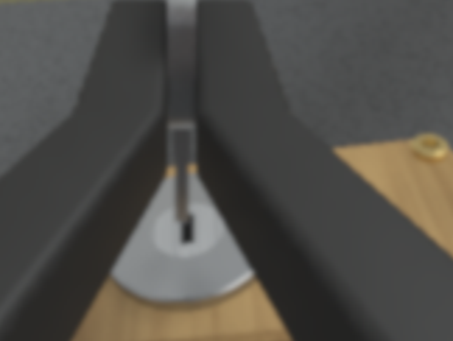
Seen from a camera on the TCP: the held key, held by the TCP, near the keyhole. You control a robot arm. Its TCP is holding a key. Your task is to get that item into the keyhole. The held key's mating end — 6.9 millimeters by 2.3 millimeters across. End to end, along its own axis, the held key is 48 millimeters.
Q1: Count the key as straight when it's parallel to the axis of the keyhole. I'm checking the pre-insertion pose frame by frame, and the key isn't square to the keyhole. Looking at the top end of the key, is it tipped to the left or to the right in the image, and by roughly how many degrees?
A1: To the right, about 8°
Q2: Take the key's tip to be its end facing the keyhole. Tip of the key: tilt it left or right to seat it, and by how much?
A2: Right by 8°
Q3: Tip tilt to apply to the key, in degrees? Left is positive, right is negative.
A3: -8°
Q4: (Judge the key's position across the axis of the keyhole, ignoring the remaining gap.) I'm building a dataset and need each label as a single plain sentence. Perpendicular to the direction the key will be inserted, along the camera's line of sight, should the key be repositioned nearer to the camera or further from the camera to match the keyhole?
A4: It should be repositioned further from the camera.
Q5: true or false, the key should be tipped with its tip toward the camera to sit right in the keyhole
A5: true
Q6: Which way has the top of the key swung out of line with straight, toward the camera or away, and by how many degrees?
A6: Toward the camera, 4°
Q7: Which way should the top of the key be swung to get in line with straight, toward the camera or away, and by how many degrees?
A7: Away from the camera, 4°
